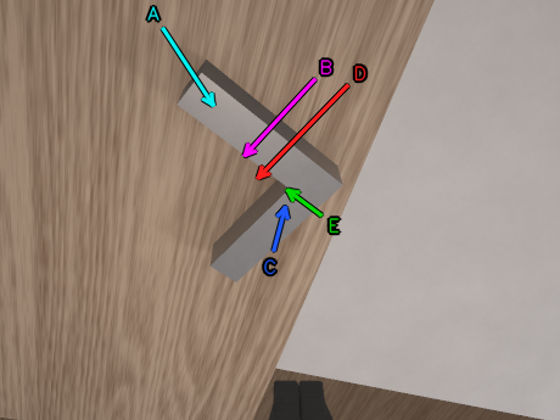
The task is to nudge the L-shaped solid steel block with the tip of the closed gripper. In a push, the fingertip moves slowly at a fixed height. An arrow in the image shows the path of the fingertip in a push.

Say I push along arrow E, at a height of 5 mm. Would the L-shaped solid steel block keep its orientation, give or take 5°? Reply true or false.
true
